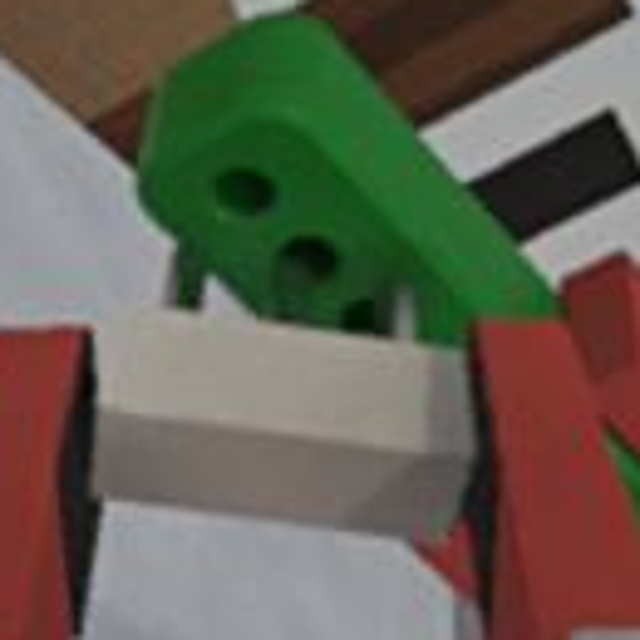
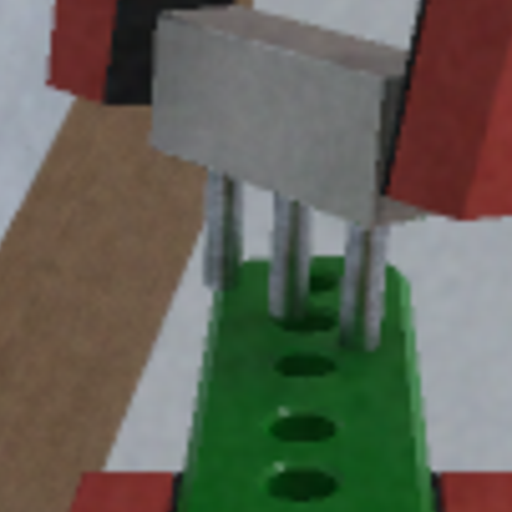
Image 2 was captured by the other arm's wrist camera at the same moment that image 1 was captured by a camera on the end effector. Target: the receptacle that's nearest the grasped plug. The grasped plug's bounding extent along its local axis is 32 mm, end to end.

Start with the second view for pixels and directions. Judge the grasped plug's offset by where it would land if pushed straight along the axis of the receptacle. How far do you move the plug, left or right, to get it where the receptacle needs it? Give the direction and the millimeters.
2.3 mm right
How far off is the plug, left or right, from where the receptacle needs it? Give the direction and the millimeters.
2.3 mm left
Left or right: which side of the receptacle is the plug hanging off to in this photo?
left
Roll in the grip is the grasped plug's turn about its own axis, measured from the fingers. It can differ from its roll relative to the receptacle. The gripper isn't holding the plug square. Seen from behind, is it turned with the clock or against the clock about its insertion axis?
It's turned with the clock.
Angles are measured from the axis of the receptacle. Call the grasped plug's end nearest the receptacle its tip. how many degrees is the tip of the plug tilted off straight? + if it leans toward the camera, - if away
+3°
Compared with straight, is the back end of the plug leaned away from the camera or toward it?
Away from the camera
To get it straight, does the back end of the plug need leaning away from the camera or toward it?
Toward the camera
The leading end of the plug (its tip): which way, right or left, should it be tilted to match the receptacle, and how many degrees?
Right, 4°
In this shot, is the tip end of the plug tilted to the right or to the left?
It's tilted to the left.
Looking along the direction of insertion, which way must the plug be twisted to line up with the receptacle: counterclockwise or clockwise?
clockwise
